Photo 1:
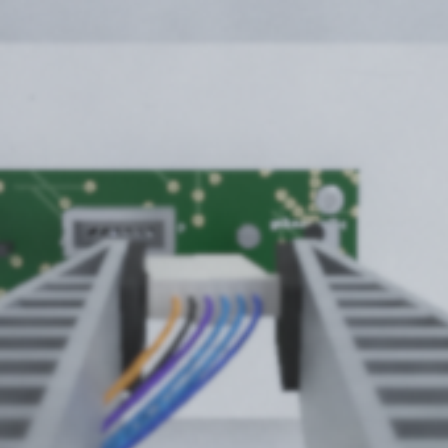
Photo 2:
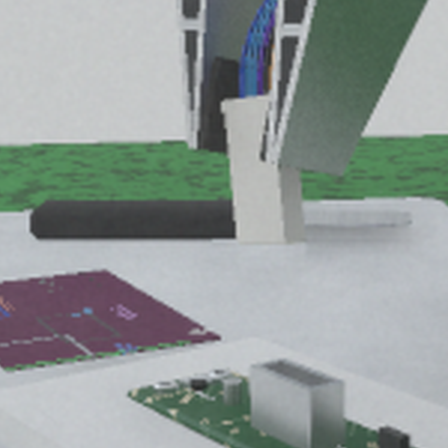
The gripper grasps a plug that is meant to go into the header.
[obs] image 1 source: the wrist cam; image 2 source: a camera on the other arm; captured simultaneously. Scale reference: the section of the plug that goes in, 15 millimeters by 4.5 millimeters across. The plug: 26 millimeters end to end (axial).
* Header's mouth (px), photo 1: [118, 234]
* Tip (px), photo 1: [189, 271]
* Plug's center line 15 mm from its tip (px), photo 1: [203, 286]
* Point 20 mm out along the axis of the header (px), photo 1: [107, 246]
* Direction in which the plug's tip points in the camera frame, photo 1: [-0.15, -0.12, 0.98]
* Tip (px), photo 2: [271, 243]
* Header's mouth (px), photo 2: [296, 373]
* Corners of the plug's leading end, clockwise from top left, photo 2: [237, 244], [257, 241], [306, 242], [285, 245]
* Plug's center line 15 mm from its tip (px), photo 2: [263, 158]
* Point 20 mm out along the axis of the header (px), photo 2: [294, 260]
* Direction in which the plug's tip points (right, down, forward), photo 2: [0.09, 0.99, 0.14]
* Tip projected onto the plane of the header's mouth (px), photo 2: [273, 354]
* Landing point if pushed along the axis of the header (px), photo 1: [191, 256]
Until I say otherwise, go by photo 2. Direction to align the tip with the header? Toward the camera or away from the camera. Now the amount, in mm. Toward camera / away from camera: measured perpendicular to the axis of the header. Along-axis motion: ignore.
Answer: Toward, 12.0 mm
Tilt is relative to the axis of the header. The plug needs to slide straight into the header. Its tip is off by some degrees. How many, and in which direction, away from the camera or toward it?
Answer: 7 degrees, toward the camera.
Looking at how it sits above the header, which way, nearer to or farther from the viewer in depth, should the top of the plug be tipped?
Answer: Toward the viewer
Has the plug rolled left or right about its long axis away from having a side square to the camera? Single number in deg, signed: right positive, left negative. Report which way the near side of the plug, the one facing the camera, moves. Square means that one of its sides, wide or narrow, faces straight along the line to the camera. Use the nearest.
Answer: 34
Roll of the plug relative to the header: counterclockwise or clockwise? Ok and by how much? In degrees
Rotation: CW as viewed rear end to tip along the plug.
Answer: 0°
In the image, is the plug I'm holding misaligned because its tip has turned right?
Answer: Yes
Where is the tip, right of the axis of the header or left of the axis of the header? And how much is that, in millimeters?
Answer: Left, 4.0 mm
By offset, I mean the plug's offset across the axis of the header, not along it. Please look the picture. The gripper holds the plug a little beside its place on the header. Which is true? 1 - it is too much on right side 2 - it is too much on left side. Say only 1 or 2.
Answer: 2
